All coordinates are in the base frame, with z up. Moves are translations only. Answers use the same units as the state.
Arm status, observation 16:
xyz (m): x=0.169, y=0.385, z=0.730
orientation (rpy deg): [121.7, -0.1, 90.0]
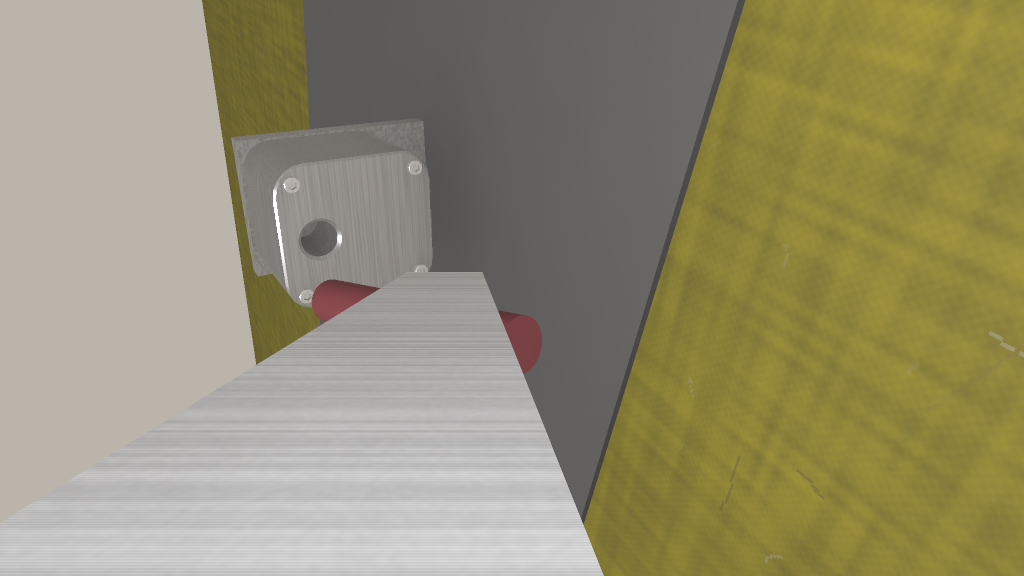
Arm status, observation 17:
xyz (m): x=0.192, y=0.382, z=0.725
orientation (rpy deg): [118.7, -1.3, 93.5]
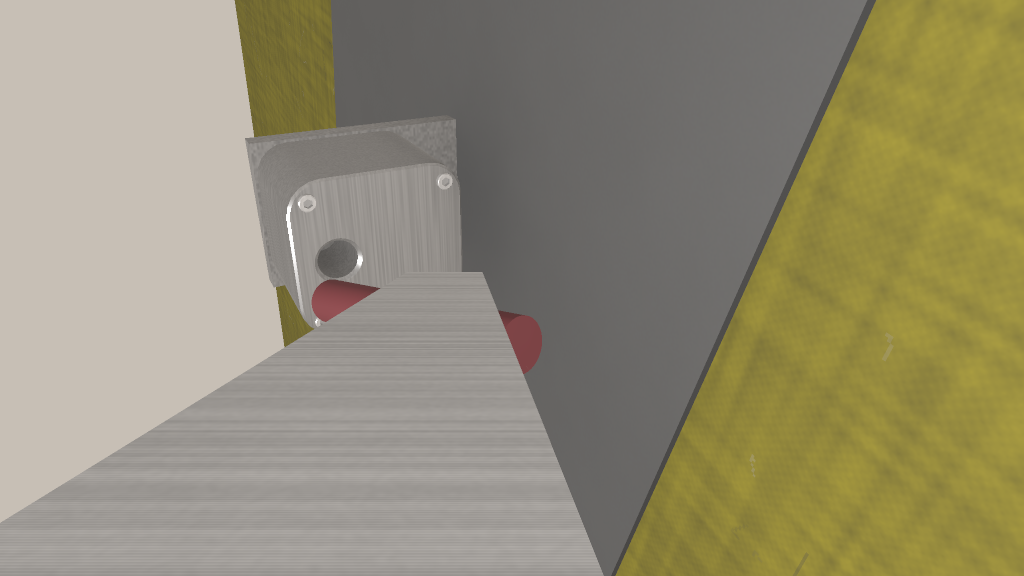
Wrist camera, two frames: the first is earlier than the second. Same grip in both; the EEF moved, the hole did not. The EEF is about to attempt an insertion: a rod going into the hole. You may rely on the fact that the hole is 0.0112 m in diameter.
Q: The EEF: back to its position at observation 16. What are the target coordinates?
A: x=0.169, y=0.385, z=0.730
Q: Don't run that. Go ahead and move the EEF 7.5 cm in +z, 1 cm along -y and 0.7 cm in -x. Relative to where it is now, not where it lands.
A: x=-0.007, y=-0.010, z=0.075
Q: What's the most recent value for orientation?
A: [118.7, -1.3, 93.5]
